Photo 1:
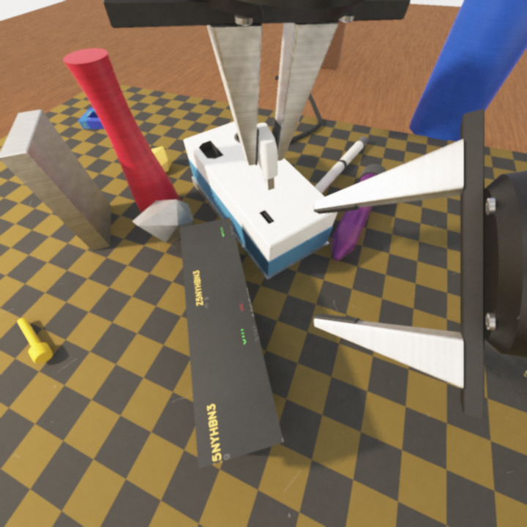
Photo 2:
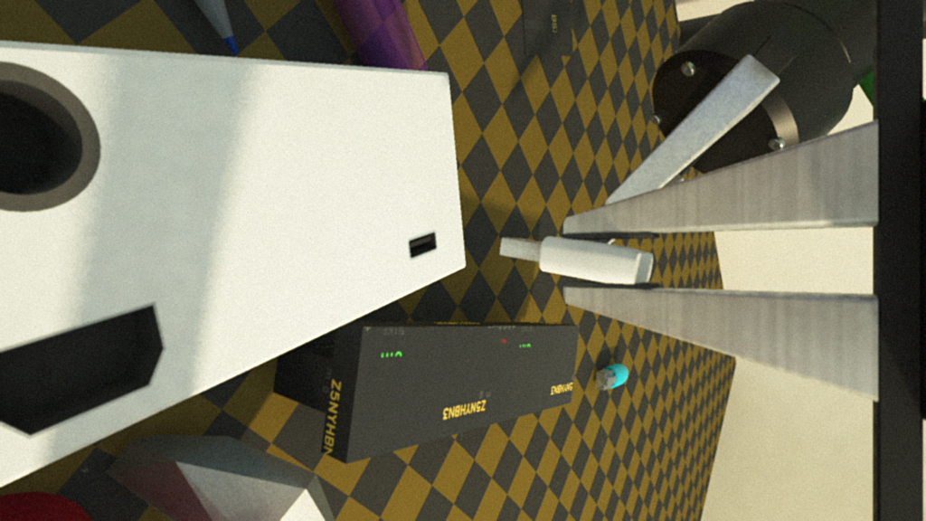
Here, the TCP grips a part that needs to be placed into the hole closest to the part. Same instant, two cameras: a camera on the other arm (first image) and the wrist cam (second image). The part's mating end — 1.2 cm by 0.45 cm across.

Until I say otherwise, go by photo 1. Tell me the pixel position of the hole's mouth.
(266, 217)
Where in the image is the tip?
(268, 183)
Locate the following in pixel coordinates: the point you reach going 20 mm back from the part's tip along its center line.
(266, 155)
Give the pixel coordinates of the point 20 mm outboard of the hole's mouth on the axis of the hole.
(267, 196)
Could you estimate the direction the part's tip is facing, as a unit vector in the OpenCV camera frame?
[0.07, 0.45, 0.89]
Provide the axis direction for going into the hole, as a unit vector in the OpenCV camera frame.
[-0.02, 0.50, 0.87]
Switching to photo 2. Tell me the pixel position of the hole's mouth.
(423, 244)
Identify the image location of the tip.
(511, 246)
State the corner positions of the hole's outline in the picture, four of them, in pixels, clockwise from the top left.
(408, 240), (435, 231), (436, 248), (410, 258)
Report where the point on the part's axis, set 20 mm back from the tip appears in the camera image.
(586, 258)
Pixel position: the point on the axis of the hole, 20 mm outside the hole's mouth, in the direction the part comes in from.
(482, 247)
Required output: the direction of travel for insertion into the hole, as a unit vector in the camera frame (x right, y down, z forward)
[-0.84, -0.06, 0.55]
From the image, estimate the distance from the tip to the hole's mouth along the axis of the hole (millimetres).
29.5
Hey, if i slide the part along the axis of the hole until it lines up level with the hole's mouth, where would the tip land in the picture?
(420, 242)
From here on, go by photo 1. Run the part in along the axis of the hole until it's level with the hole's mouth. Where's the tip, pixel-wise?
(267, 215)
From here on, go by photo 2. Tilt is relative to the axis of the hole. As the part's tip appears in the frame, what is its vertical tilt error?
Tip tilted up
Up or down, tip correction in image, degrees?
Down 6°
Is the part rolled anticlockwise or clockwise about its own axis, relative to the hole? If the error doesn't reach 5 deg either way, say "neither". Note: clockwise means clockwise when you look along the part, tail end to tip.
Clockwise
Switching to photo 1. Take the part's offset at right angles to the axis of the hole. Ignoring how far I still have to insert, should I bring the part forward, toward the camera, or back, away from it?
I should bring it forward.
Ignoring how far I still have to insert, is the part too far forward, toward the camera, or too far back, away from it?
It's too far back.
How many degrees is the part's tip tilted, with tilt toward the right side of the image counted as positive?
5°
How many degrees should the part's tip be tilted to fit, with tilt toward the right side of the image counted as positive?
-5°
